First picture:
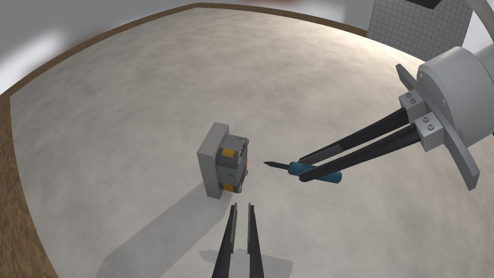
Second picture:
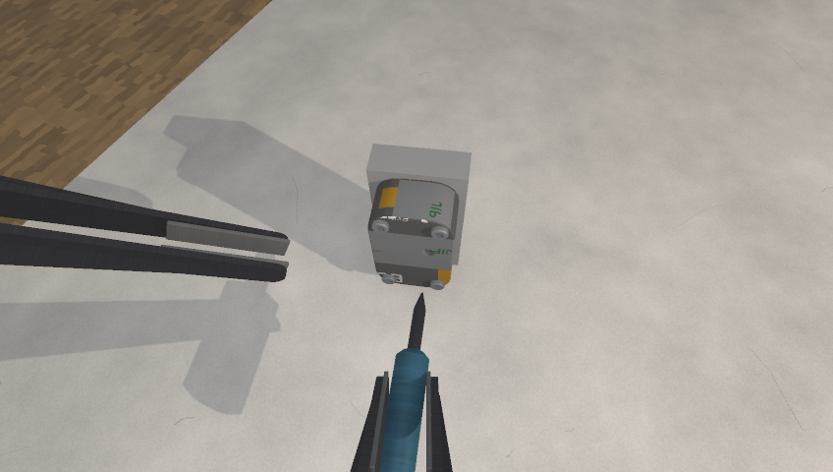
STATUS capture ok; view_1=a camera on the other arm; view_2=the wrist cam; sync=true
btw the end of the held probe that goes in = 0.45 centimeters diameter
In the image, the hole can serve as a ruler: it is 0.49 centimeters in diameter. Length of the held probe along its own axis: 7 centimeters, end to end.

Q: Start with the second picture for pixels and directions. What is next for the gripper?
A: It's lined up and straight, so guide it straight in.

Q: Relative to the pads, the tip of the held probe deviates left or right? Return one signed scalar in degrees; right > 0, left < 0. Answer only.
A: 7.4
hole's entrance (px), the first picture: [244, 158]
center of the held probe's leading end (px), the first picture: [263, 162]
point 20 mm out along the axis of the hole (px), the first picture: [266, 163]
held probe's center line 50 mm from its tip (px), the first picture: [319, 173]
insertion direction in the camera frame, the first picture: [-0.96, -0.19, 0.18]
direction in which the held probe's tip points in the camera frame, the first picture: [-0.96, -0.19, 0.19]
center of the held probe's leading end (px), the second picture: [422, 292]
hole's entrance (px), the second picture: [427, 252]
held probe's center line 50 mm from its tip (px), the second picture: [400, 439]
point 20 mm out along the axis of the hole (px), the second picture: [421, 300]
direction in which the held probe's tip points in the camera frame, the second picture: [0.14, -0.84, 0.53]
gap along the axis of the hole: 17.1 mm
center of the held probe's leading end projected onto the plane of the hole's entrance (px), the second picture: [428, 252]
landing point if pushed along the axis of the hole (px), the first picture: [244, 158]

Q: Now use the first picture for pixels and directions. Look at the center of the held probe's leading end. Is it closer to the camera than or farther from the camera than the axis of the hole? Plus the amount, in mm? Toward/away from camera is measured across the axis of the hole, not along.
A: 0.0 mm
